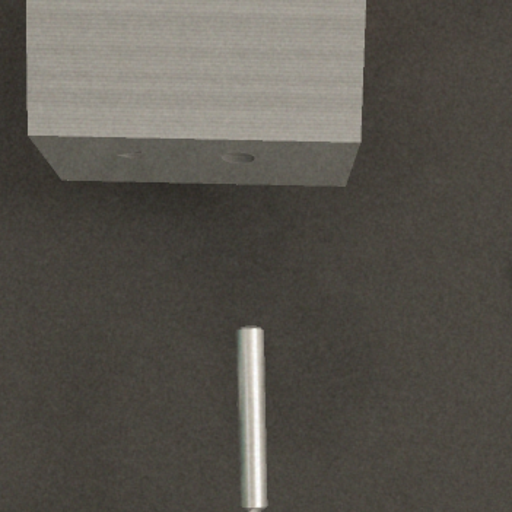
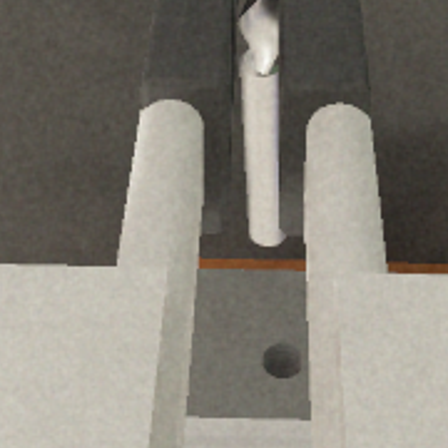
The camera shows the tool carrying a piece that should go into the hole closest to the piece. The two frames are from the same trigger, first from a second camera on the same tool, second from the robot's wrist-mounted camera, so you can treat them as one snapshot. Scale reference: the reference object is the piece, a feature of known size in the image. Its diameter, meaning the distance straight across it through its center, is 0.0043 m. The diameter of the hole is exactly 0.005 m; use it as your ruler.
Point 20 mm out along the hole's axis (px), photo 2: [287, 258]
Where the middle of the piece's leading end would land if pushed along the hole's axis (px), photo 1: [253, 158]
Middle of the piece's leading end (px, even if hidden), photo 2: [268, 232]
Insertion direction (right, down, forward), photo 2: [-0.02, 0.76, 0.65]
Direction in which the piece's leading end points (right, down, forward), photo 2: [0.03, 0.75, 0.66]
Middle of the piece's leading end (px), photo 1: [249, 327]
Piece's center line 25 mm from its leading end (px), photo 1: [253, 491]
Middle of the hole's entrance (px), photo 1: [238, 158]
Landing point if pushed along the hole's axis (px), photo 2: [264, 360]
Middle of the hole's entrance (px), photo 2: [282, 360]
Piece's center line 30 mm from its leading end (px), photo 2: [261, 41]
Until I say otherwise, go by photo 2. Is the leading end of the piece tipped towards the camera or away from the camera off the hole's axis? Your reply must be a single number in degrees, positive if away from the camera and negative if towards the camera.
+1
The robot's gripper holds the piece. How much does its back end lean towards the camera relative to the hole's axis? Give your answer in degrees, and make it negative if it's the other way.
+1
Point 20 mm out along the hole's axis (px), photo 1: [235, 296]
